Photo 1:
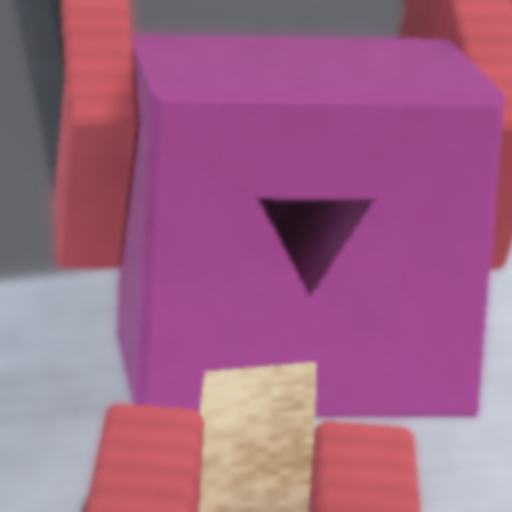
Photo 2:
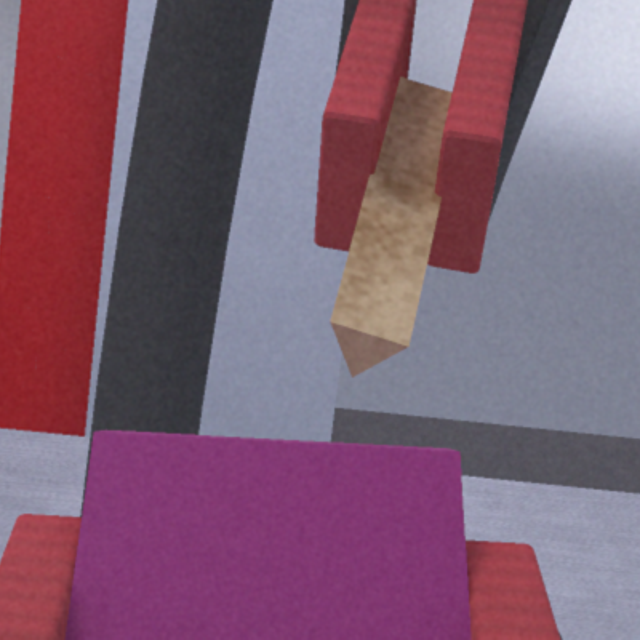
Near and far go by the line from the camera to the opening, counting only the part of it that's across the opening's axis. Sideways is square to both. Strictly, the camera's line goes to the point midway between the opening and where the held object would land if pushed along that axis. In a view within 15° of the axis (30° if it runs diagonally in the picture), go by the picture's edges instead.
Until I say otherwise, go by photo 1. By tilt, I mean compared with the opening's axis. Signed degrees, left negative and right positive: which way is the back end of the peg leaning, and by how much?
-11°
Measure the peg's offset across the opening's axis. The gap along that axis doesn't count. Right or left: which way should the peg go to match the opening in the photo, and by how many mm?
Right, 9.9 mm
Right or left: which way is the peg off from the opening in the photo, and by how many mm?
Left, 9.9 mm
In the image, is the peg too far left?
Yes
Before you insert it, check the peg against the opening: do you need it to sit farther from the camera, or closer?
Closer
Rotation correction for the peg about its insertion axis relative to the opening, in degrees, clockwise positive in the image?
+10
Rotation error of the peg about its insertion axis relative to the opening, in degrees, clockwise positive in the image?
-10
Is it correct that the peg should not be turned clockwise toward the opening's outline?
No
